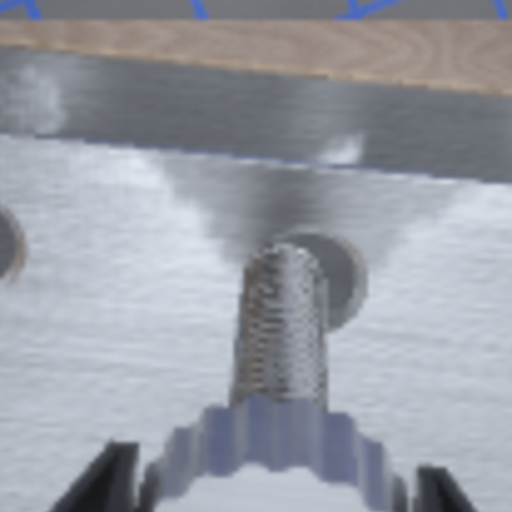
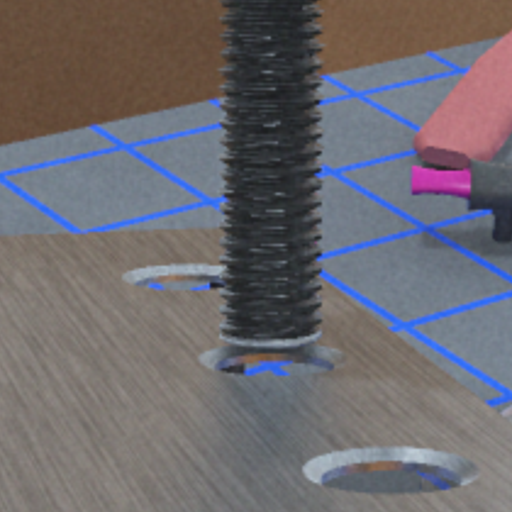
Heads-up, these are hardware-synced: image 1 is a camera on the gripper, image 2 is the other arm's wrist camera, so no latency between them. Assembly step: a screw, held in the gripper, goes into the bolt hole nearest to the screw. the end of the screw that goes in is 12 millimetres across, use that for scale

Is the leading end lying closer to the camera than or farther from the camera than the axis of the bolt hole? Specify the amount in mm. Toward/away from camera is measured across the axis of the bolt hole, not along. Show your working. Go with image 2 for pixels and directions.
Image 2: leading end at [270, 337], bolt hole at [274, 358]
Image 1: leading end at [283, 281], bolt hole at [309, 281]
Let g be the gap along the axis, d the offset away from image 2's camera, and s the offset to the right in image 2
s ≈ -0.4 mm
In image 2 it looks 2.3 mm out along the axis: 0.97 g + 0.22 d = 2.3
In image 1 it looks -3.6 mm across the axis (right is positive): -0.95 d + 0.32 s = -3.6
Solving: g = 1.5 mm, d = 3.7 mm
So: Farther, 3.7 mm
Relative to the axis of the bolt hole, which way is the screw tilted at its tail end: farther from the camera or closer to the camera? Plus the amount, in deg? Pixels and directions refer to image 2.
0 degrees
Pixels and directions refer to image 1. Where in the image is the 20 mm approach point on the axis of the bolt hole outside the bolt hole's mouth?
[308, 369]
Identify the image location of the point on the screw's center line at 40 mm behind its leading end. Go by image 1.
[274, 485]
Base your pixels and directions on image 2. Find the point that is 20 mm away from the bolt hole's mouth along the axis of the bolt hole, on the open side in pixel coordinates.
[274, 181]
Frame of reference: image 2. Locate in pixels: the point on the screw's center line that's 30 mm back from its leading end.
[271, 73]
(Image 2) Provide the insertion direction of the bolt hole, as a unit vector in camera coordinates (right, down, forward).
[-0.02, 0.98, 0.18]
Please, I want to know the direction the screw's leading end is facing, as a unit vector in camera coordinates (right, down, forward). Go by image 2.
[-0.02, 0.98, 0.18]
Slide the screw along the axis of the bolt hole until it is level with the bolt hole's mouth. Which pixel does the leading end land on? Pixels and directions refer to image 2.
[270, 351]
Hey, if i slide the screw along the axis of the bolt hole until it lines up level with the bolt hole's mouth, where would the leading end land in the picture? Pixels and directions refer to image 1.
[283, 275]
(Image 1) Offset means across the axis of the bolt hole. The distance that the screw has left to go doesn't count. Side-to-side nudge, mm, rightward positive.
3.6 mm
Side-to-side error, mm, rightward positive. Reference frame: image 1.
-3.6 mm
